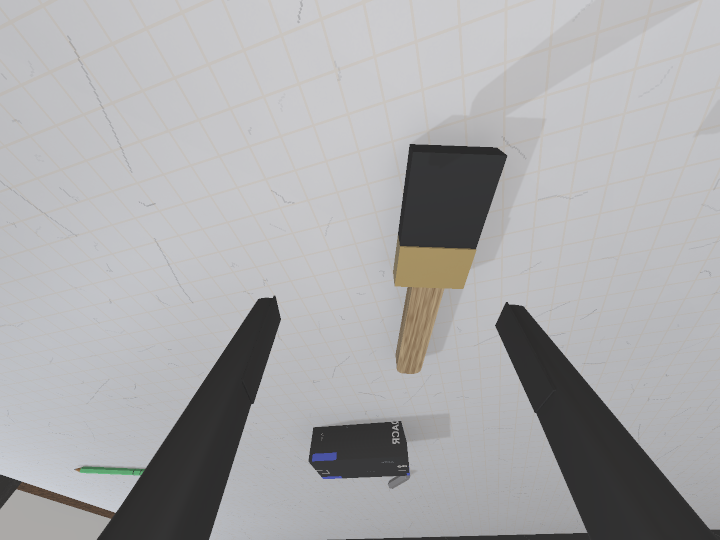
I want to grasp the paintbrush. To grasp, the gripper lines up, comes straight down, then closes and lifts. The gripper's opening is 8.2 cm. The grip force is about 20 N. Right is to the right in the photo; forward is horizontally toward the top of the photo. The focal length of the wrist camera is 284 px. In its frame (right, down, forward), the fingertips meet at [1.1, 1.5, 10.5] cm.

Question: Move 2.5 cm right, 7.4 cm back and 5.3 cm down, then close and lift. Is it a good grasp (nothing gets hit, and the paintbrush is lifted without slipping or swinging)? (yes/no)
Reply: yes

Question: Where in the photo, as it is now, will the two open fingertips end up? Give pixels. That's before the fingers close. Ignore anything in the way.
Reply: [354, 328] and [476, 332]

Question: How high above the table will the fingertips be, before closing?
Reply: 0.5 cm

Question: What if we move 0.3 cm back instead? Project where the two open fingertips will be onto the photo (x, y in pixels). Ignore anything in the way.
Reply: [279, 313] and [497, 319]

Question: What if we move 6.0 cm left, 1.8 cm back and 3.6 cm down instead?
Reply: [185, 280] and [345, 284]

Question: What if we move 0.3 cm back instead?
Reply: [280, 314] and [497, 320]

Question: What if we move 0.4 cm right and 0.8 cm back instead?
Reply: [291, 322] and [503, 328]

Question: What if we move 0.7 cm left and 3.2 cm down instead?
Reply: [280, 257] and [459, 262]

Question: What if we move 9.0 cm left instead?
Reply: [42, 303] and [258, 309]
